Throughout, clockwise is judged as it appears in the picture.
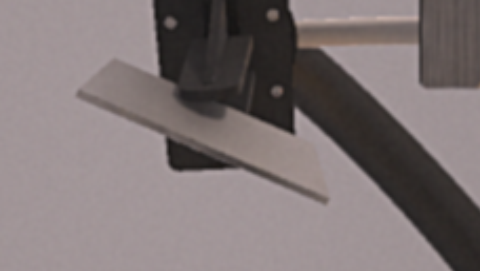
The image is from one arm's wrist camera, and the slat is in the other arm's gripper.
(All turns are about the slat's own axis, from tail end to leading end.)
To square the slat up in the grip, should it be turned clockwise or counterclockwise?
counterclockwise
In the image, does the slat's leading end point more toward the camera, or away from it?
toward
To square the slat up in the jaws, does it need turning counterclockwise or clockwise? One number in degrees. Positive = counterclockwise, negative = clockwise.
28
